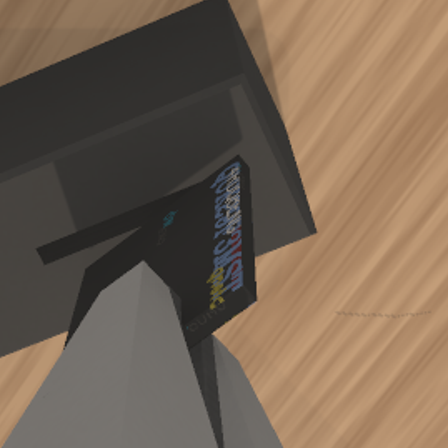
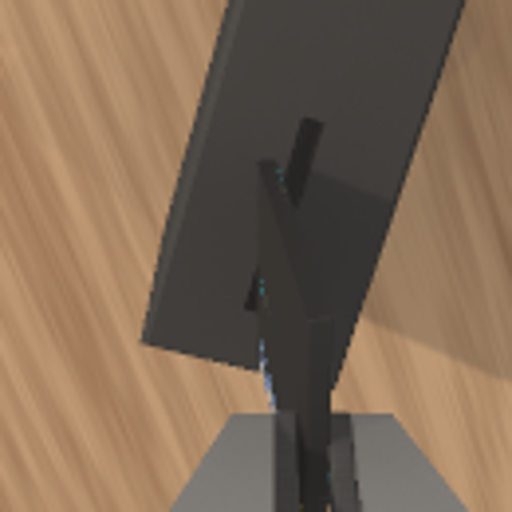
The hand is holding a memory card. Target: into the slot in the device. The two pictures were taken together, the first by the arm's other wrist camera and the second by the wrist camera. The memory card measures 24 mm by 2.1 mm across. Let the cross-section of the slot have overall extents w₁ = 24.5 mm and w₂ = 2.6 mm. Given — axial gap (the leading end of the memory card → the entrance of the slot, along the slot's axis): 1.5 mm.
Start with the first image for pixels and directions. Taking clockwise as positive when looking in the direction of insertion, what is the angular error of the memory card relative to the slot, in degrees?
-16°
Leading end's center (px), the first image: [166, 218]
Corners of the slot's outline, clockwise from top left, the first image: [35, 248], [217, 175], [225, 192], [44, 265]
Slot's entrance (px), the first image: [129, 220]
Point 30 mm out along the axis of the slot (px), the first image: [128, 390]
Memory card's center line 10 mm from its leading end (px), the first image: [161, 256]
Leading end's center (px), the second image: [266, 258]
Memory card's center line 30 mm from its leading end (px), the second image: [314, 429]
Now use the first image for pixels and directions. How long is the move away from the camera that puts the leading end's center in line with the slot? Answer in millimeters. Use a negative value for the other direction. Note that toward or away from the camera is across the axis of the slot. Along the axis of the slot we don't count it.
+1.1
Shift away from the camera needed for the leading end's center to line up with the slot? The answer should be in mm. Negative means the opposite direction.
+1.1
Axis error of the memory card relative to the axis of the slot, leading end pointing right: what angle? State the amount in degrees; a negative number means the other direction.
+5
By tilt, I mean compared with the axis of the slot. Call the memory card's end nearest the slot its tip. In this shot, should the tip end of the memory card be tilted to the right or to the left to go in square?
It should be tilted to the left.
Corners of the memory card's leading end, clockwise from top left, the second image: [256, 159], [275, 158], [275, 351], [257, 353]
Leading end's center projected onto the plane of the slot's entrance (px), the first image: [166, 211]
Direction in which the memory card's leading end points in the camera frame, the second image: [-0.15, -0.27, 0.95]
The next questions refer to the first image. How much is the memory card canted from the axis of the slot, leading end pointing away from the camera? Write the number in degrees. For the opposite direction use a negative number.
+7
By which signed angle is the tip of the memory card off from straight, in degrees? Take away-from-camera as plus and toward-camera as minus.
+7°
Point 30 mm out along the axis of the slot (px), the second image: [285, 375]
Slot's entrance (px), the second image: [283, 218]
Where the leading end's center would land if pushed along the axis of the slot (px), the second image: [266, 252]
